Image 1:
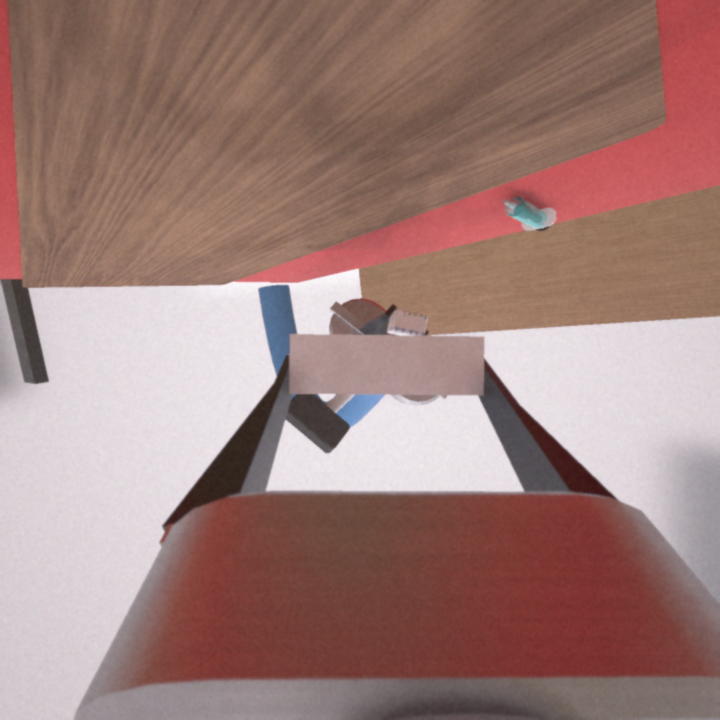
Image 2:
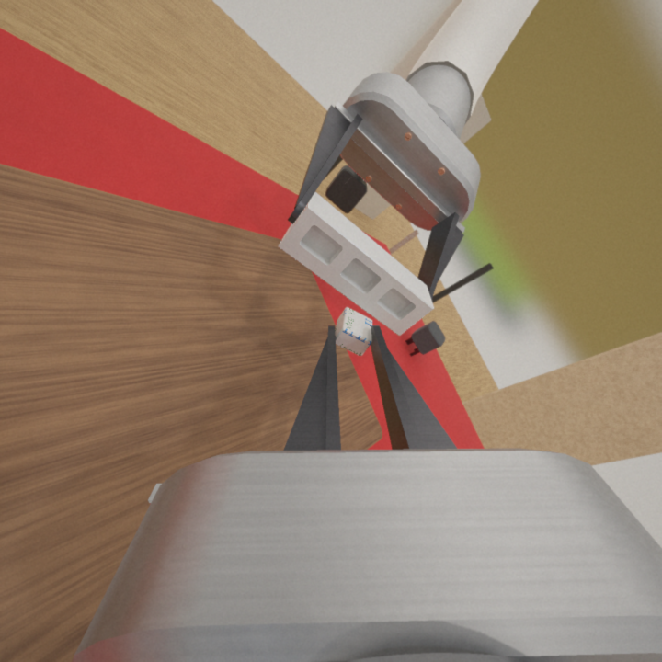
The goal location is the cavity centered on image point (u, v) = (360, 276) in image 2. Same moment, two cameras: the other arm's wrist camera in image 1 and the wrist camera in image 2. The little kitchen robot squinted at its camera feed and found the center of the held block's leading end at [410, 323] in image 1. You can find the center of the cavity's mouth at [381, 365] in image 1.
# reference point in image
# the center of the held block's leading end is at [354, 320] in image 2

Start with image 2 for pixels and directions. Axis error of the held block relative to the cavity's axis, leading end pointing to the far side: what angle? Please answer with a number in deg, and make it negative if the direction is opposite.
+2

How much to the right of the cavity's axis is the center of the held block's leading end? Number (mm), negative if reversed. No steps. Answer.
-2.6

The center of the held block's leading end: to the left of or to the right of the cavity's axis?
Left

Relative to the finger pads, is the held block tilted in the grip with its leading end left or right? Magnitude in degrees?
Right, 8°

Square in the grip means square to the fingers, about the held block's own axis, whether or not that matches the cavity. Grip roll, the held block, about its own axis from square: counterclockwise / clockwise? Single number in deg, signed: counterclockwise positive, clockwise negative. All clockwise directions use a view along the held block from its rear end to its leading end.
-27

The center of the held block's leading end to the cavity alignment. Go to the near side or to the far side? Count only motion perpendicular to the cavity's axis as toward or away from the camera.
Near side

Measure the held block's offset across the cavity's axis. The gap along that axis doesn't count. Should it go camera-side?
Yes.

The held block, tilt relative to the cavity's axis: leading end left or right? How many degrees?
Right, 2°

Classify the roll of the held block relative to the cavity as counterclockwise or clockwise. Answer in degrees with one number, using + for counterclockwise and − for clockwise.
+11

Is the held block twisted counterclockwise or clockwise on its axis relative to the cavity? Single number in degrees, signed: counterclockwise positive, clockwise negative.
+11
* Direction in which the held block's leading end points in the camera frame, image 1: [0.07, 0.01, -1.00]
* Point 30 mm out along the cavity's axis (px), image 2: [360, 305]
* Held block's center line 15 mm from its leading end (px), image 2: [353, 334]
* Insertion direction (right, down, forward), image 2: [0.08, -0.60, 0.80]
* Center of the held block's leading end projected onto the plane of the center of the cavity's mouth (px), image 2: [354, 318]
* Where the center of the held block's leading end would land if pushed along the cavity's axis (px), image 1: [411, 322]

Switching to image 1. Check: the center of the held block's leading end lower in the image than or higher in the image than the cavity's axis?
Higher
